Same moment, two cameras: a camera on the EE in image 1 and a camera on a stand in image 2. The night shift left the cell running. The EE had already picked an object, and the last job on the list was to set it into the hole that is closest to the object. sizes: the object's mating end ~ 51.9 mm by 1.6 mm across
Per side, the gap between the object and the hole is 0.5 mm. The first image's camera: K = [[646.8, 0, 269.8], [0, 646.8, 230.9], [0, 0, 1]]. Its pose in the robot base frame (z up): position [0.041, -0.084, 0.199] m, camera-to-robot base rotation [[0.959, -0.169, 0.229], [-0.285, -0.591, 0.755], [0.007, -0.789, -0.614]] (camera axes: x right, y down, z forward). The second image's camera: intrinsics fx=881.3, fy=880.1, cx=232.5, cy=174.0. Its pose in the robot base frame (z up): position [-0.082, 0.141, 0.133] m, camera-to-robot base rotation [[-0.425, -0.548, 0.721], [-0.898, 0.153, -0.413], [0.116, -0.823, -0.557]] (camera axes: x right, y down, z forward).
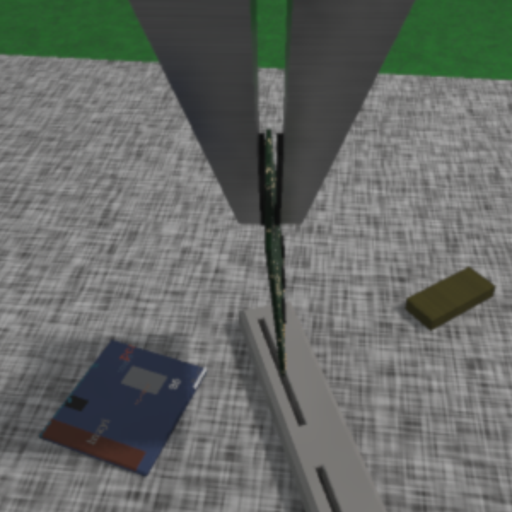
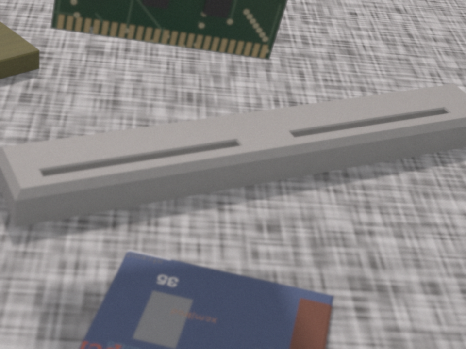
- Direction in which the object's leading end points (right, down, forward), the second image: [-0.24, 0.76, 0.60]
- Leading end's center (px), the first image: [282, 311]
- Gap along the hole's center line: 31.7 mm
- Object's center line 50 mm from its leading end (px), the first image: [270, 202]

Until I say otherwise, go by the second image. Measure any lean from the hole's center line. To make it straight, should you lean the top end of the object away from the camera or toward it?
away

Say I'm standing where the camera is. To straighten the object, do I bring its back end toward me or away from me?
Away
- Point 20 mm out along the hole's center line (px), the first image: [280, 330]
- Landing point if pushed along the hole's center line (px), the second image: [154, 155]
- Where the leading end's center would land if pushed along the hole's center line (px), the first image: [280, 372]
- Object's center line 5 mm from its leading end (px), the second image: [167, 24]
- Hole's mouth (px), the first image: [279, 367]
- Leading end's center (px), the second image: [163, 43]
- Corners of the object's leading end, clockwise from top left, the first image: [279, 257], [283, 257], [285, 374], [280, 375]
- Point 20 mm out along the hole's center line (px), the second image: [150, 87]
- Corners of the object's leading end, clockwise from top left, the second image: [53, 25], [265, 56], [266, 59], [53, 29]

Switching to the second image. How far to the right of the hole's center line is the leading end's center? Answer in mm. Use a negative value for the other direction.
2.3
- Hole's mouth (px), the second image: [145, 156]

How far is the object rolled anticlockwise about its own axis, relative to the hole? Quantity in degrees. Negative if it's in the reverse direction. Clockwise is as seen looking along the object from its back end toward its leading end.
-17

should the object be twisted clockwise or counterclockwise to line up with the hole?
counterclockwise

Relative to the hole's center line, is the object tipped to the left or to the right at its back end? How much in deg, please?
Right, 7 deg

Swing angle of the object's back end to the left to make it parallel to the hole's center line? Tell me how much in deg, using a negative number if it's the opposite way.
7

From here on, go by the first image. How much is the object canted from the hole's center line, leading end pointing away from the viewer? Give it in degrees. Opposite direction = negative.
7

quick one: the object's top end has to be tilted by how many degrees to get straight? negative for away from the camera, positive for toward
-7°
